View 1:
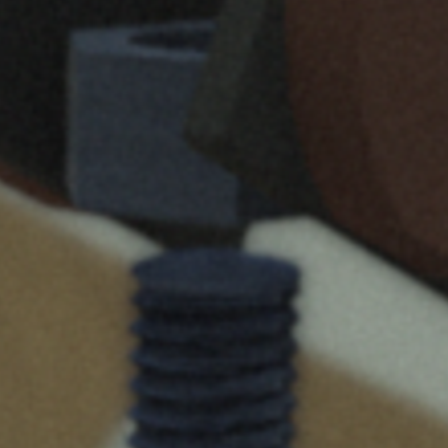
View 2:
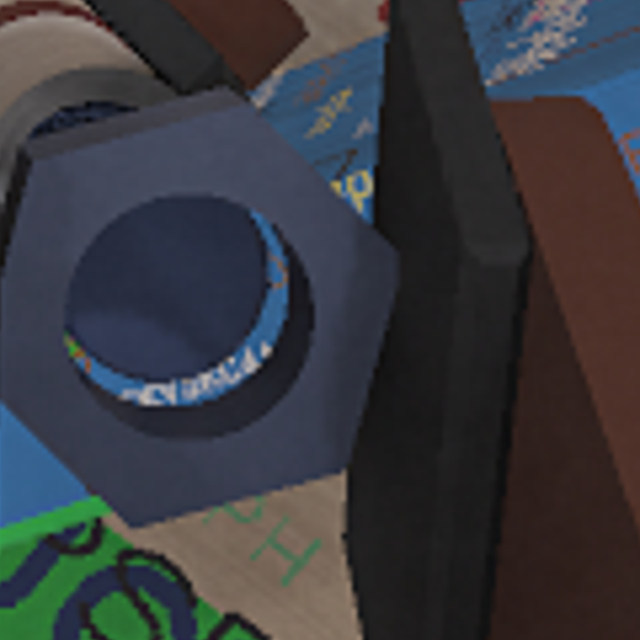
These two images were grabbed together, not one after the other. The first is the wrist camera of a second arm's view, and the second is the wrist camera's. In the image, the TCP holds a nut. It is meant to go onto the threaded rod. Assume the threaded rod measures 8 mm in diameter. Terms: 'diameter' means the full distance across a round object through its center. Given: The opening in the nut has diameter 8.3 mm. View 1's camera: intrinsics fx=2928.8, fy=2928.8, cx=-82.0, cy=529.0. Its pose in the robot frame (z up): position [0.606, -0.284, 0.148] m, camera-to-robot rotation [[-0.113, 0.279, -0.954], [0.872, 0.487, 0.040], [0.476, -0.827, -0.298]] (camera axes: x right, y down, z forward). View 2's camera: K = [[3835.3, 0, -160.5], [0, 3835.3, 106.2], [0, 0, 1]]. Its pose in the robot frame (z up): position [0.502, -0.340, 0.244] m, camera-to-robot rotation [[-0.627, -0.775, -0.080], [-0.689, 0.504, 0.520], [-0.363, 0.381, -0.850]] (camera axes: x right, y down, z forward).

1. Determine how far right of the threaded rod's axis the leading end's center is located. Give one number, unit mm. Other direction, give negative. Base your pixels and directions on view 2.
0
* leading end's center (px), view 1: [218, 198]
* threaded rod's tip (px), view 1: [216, 264]
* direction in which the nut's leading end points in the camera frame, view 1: [0.00, 0.96, 0.28]
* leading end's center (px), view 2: [169, 289]
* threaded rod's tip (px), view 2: [161, 277]
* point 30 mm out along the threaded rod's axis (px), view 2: [264, 425]
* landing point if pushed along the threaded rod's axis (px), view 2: [161, 277]
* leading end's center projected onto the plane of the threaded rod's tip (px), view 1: [216, 264]
